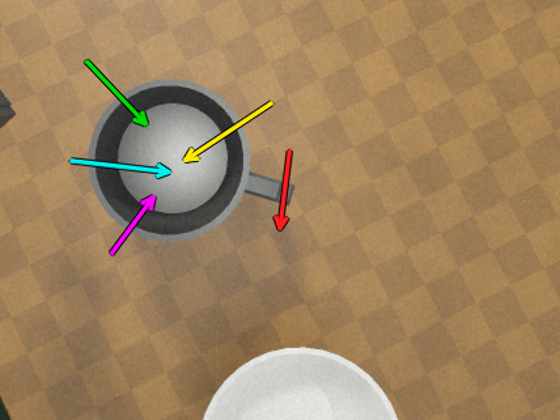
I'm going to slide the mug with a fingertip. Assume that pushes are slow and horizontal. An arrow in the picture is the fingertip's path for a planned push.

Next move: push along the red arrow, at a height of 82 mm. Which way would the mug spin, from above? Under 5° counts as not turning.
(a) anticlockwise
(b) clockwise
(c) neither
b
